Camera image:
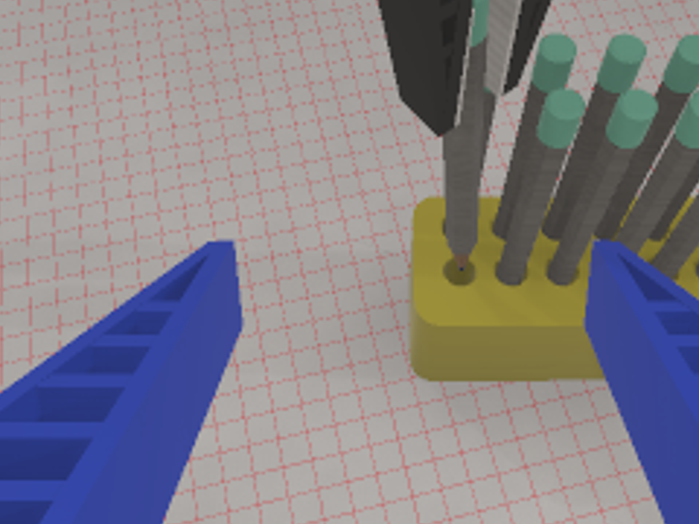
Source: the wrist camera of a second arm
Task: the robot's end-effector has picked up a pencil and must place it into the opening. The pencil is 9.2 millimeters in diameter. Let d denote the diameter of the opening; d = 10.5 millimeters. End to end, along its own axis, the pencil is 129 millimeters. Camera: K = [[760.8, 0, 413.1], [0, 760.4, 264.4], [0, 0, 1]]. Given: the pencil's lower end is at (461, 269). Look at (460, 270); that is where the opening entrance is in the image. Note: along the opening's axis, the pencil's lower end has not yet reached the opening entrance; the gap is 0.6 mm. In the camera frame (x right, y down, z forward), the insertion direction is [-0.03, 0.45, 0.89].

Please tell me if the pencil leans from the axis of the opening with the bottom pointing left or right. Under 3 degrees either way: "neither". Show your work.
Bottom at (461, 269)
50 mm back along its center line: (462, 197)
If it were straight, that would be at (477, 187)
The difference has a component of 13.4 px left
At about 3.72 px/mm, that's 13.4 / 3.72 = 3.6 mm
Its top leans asin(3.6 / 50) = 4° that way, so its bottom points right
Final answer: Right
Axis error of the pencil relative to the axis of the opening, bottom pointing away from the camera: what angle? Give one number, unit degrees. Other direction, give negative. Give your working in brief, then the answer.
Bottom at (461, 269)
50 mm back along its center line: (462, 197)
If it were straight, that would be at (477, 187)
The difference has a component of 12.4 px toward the camera
At about 3.14 px/mm, that's 12.4 / 3.14 = 3.9 mm
Its top leans asin(3.9 / 50) = 4° that way, so its bottom points away from the camera
Final answer: 4
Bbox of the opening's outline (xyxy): [444, 256, 475, 284]
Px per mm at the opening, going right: 3.0
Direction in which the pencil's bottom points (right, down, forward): [0.06, 0.39, 0.92]
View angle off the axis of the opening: 27 degrees
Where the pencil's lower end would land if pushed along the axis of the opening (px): (461, 270)
